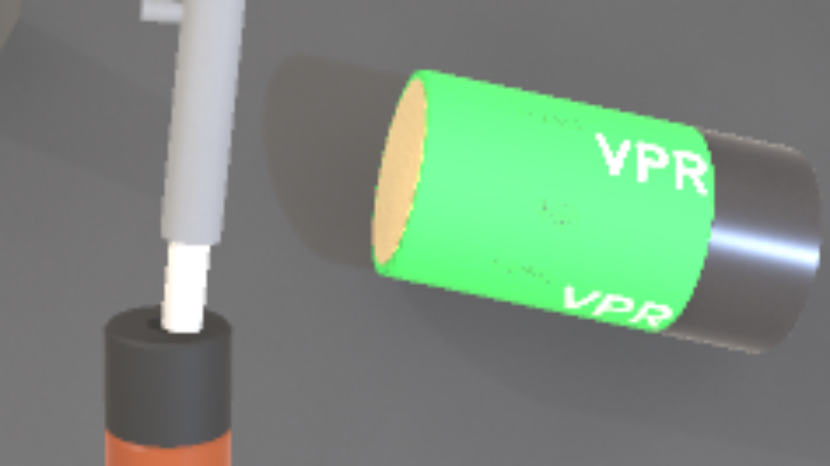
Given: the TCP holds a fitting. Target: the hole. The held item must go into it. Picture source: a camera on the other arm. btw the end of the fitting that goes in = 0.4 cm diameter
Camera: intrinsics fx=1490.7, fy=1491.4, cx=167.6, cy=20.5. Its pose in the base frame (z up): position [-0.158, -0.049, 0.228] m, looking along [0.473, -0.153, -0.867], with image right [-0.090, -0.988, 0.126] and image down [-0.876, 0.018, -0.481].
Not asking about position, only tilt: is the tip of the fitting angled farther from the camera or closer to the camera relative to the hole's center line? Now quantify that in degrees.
2 degrees farther
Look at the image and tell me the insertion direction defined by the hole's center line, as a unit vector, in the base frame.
[-0.81, 0.00, -0.58]
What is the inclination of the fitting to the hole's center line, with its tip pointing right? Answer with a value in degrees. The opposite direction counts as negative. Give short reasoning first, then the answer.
Tip at (181, 326)
30 mm back along its center line: (210, 32)
If it were straight, that would be at (181, 29)
The difference has a component of 28.9 px right
At about 10.24 px/mm, that's 28.9 / 10.24 = 2.8 mm
Its back end leans asin(2.8 / 30) = 5° that way, so its tip points left
Final answer: -5
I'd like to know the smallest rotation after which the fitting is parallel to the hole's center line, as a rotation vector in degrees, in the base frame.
[-3, 2, 4]
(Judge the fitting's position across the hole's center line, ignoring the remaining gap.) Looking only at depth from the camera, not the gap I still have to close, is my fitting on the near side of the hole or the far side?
It's on the near side.
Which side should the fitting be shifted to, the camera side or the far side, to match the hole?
The far side, 1.9 mm.
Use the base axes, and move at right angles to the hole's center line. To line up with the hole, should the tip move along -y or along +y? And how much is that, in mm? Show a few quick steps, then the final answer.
Move right ≈ -1.3 mm, along [-0.09, -0.99, 0.13]
Move farther from the camera ≈ 1.9 mm, along [0.57, -0.16, -0.80]
y: -1.3 × -0.99 + 1.9 × -0.16 = 1.0 mm
Final answer: 1.0 mm +y
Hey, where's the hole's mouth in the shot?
(168, 323)
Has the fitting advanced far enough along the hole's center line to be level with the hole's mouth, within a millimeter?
yes
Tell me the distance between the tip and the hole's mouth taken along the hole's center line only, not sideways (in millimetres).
0.3
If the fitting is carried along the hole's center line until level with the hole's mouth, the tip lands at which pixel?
(181, 330)
